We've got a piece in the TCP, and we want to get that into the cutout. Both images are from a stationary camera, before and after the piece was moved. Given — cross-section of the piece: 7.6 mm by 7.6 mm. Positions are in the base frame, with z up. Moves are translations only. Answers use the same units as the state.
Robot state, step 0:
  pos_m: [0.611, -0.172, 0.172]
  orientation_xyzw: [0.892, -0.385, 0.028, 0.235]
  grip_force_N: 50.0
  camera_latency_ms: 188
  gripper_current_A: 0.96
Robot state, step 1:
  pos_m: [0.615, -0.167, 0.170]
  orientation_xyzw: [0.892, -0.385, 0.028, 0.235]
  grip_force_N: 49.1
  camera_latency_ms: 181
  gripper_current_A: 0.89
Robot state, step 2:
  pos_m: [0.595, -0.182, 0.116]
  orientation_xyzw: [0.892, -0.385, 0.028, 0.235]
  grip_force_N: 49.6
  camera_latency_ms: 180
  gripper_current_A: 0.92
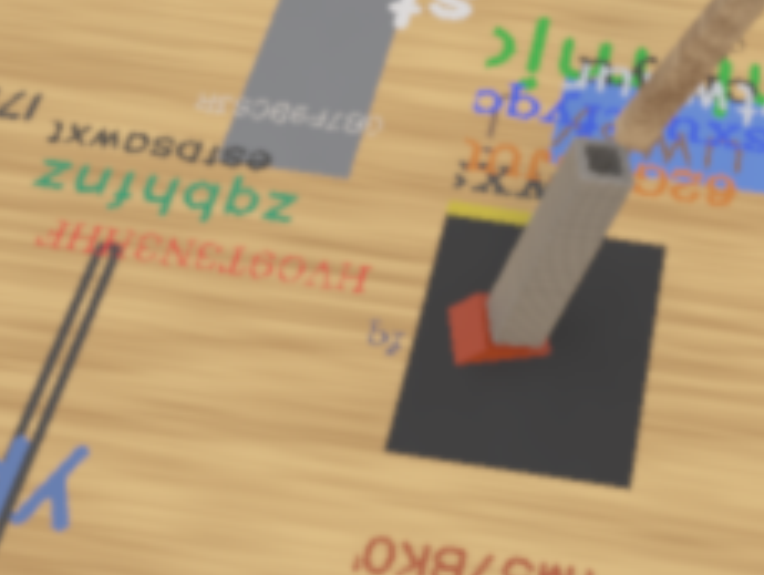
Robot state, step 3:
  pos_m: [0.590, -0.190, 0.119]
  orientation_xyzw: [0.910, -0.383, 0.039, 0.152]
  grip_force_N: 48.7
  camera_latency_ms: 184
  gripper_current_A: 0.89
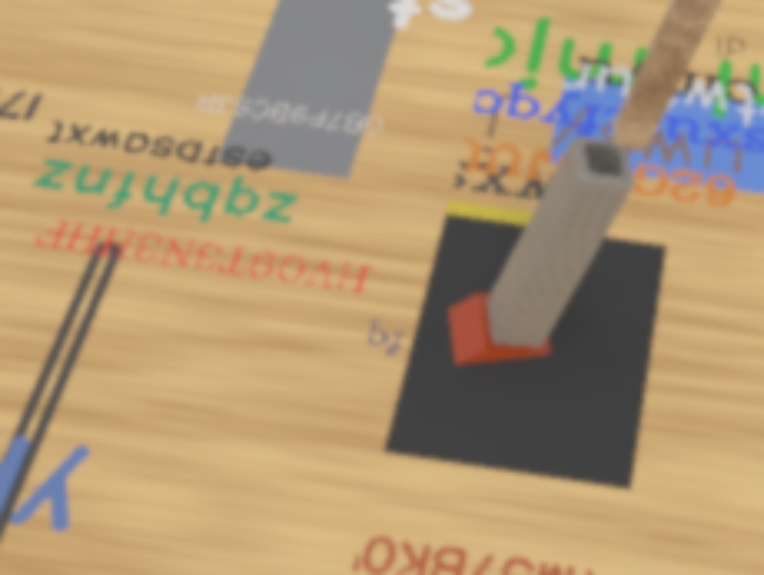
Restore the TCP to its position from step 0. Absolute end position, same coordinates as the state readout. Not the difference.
[0.611, -0.172, 0.172]
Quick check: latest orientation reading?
[0.910, -0.383, 0.039, 0.152]
